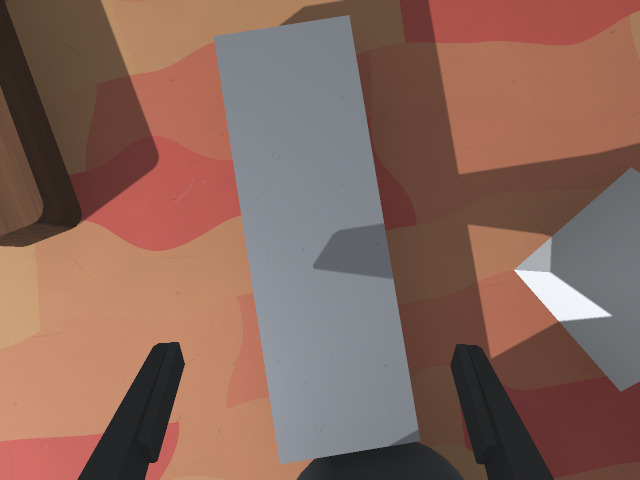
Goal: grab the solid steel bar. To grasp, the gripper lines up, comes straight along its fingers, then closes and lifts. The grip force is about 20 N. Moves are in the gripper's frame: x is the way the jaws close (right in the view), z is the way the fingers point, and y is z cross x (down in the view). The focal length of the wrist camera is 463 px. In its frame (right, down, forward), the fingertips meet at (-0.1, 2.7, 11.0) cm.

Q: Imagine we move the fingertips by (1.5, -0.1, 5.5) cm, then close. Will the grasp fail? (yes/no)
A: yes
